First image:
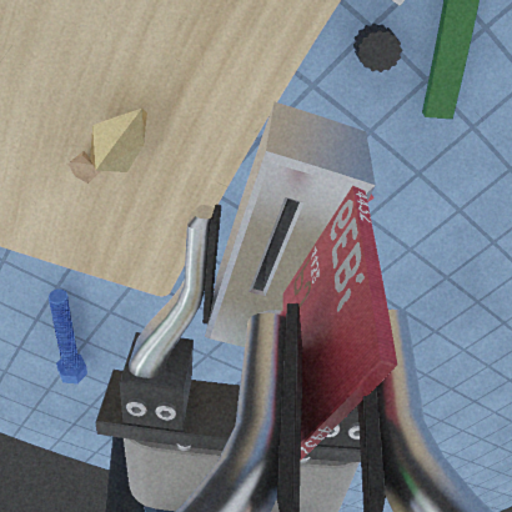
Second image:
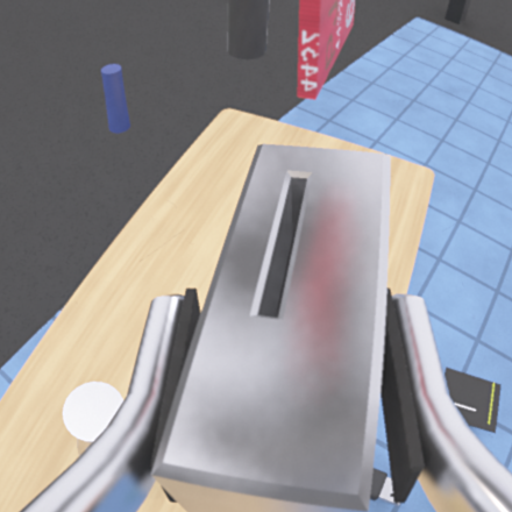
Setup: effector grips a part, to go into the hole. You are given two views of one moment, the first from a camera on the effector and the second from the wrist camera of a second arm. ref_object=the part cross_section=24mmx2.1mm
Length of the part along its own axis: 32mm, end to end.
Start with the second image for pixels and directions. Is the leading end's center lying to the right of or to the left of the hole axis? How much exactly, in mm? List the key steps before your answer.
Leading end at [329, 55], hole at [285, 234]
Gap along the axis ≈ 16.7 mm
Pushed straight in, it lands at [327, 156]
Its miss has a component of 42.0 px right
Scale that way ≈ 7.29 px/mm
Offset = 42.0 / 7.29 = 5.8 mm
Answer: Right, 5.8 mm
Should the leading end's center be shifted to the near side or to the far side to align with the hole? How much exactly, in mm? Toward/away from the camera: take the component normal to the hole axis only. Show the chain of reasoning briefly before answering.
The second image: leading end at [329, 55], hole at [285, 234]
The first image: leading end at [320, 245], hole at [274, 250]
Let g be the gap along the axis, d the offset away from the second image's camera, and s the offset to the right in the second image
s ≈ 5.8 mm
In the second image it looks 23.0 mm out along the axis: 0.7 g + 0.72 d - 0.05 s = 23.0
In the first image it looks -1.6 mm out along the axis: 0.63 g - 0.77 d + 0.07 s = -1.6
Solving: g = 16.6 mm, d = 16.2 mm
Answer: Near side, 16.2 mm
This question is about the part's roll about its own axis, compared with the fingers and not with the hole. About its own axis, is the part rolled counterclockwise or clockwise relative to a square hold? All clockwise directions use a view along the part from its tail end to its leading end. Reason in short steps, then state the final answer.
Across its leading end, its midline runs from [321, 54] to [337, 57]
Square in the fingers, that would run from [321, 56] to [337, 55]
So it's rolled about 29° clockwise
Answer: Clockwise
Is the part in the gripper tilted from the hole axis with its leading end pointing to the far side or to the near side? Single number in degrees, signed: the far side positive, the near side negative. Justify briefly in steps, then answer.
If it were straight, the part would be seen about 65° from end-on
It's seen about 65° from end-on
Its tail end leans 65 - 65 = 0°
Answer: 0
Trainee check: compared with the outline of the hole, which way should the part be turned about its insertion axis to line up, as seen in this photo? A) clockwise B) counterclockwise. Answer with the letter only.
B
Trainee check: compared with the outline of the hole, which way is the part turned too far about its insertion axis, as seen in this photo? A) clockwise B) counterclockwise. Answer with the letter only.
A
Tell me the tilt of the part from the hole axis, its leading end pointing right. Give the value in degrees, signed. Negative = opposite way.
-2
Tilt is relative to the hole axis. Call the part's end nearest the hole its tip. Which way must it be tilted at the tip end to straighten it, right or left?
right
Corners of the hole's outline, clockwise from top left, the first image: [287, 200], [299, 204], [263, 293], [252, 290]
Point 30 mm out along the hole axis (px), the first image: [262, 369]
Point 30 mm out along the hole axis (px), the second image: [273, 1]
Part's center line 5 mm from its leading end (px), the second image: [331, 20]
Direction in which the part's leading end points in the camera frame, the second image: [0.01, 0.62, 0.78]
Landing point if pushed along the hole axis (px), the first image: [320, 188]
